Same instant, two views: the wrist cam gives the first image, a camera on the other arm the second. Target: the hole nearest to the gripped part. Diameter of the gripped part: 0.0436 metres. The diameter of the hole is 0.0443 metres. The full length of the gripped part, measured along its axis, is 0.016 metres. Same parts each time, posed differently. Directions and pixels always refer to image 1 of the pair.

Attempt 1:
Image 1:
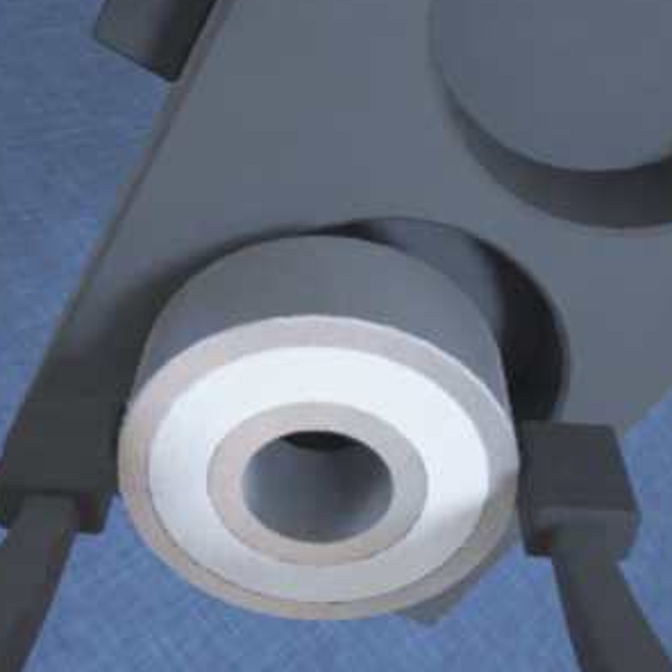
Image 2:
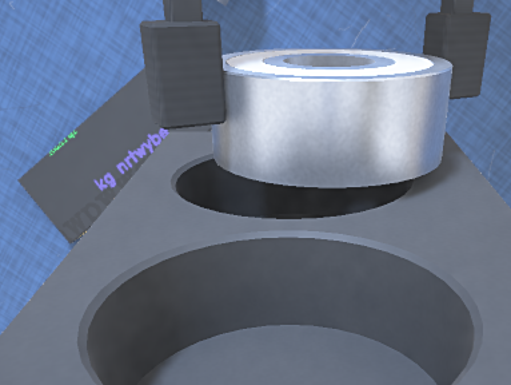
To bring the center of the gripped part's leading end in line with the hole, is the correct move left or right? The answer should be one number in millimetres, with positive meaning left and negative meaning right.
-7.5
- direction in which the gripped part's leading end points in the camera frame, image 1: [0.02, -0.63, 0.77]
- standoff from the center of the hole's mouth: 3.3 mm

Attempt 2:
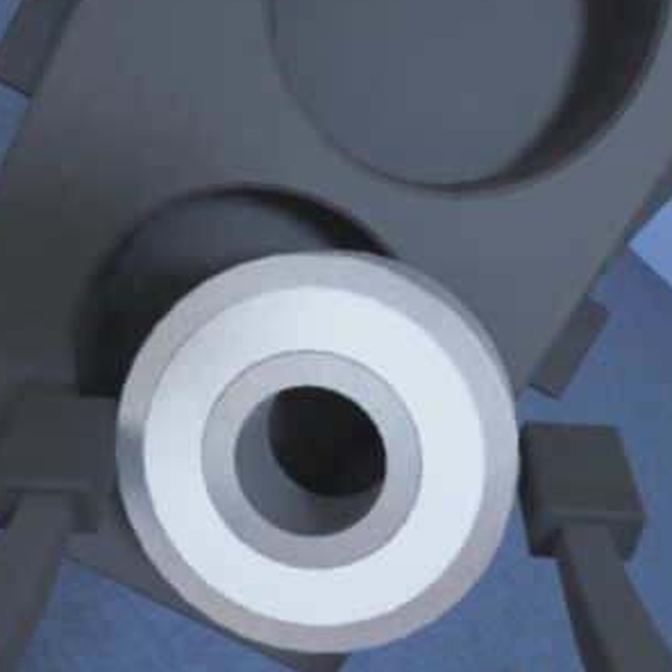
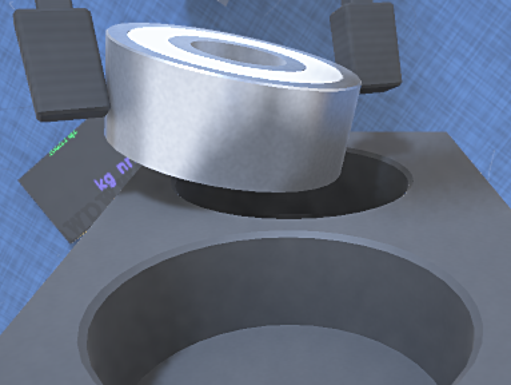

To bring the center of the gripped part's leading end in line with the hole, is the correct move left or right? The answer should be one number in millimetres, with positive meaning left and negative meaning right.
11.1
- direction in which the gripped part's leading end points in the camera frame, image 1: [0.16, -0.20, 0.97]
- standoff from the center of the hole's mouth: 5.4 mm

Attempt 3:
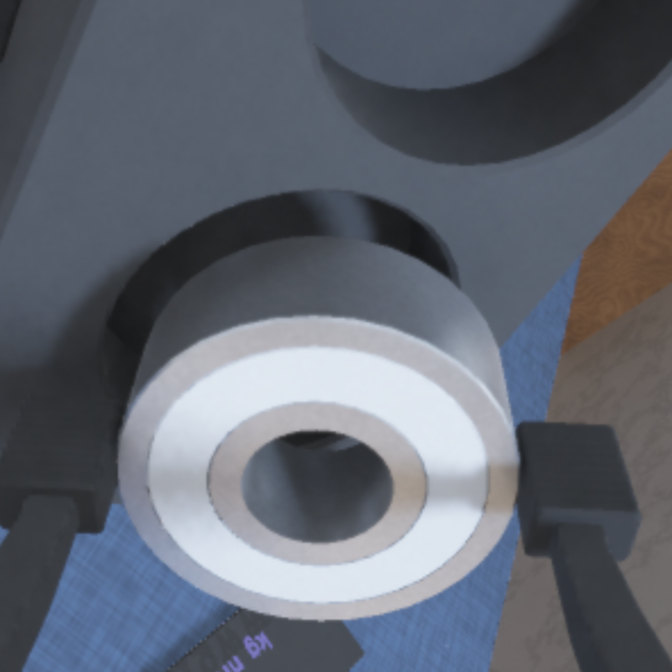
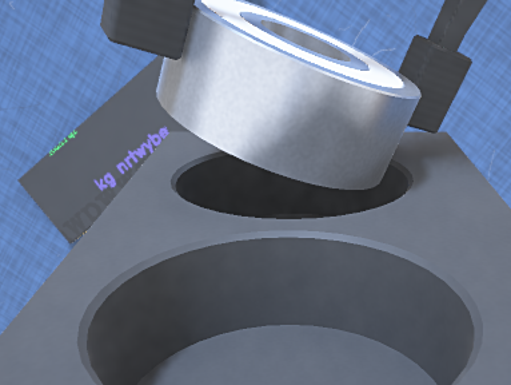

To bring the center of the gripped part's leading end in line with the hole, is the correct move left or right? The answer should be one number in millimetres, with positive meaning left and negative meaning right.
1.9
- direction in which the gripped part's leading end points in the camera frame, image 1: [0.02, -0.63, 0.77]
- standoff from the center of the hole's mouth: 8.1 mm
